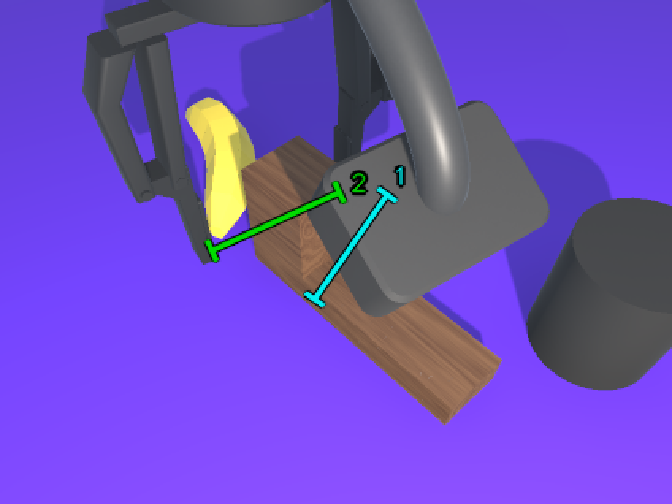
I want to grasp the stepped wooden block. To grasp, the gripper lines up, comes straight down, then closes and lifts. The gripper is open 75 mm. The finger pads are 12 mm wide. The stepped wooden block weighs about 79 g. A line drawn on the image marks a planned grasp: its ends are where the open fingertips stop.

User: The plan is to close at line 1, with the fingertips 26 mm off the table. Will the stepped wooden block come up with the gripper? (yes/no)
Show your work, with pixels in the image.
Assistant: Open fingertips: [314, 299] and [387, 194]
Way in: clear.
The fingers overlap it by 34 mm from their tips.
They meet a corner or a slope.
That's too steep for friction to hold.
Answer: no
